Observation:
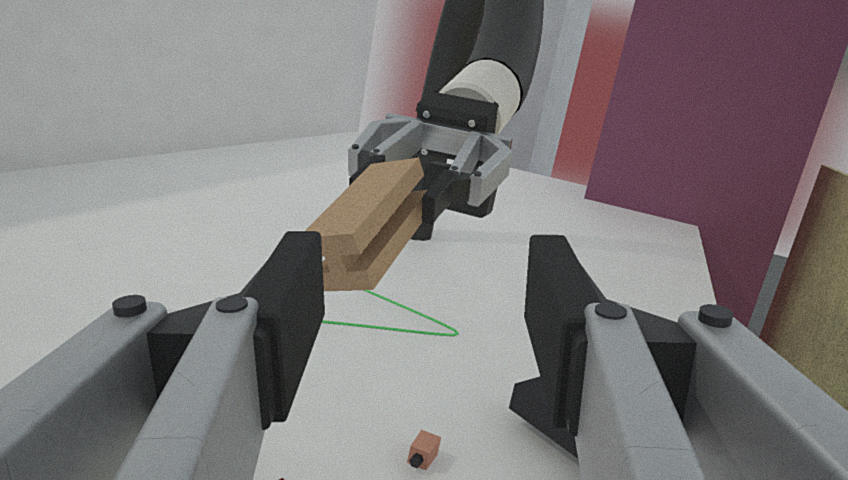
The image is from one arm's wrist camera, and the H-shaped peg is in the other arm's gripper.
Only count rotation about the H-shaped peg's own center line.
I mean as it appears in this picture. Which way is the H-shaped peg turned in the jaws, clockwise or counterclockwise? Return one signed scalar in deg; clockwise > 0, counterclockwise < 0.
-19.7
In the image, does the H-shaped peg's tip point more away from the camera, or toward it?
Toward
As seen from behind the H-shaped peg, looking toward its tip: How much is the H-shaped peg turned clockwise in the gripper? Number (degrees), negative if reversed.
+19.7
